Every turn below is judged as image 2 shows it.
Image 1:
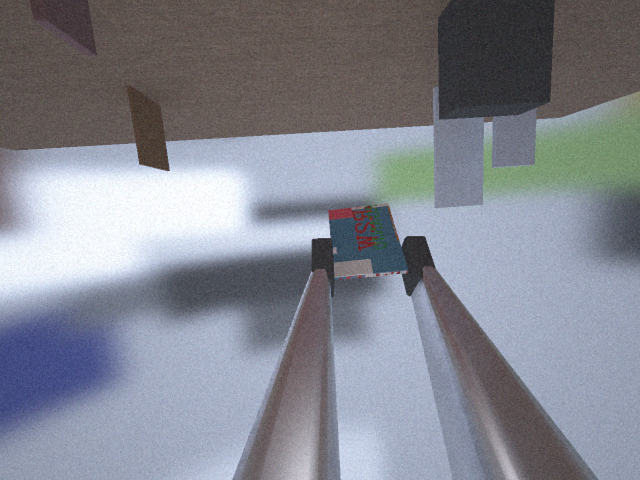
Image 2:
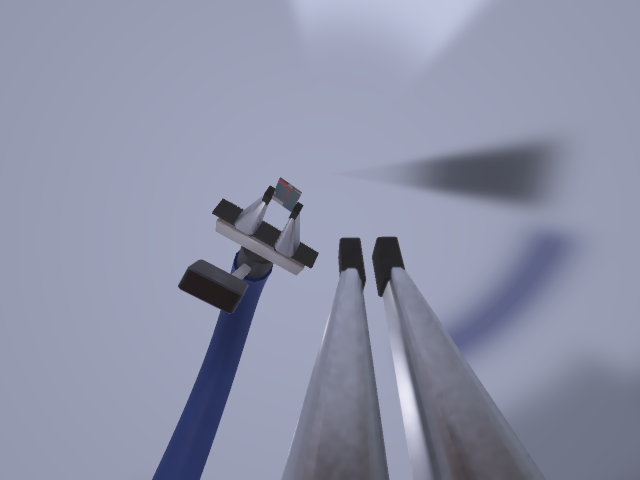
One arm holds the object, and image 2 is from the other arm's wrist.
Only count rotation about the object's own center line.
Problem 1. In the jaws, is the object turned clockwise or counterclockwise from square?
clockwise
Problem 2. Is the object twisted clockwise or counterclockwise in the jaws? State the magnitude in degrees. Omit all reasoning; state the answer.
6° clockwise
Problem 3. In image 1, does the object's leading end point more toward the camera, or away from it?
away
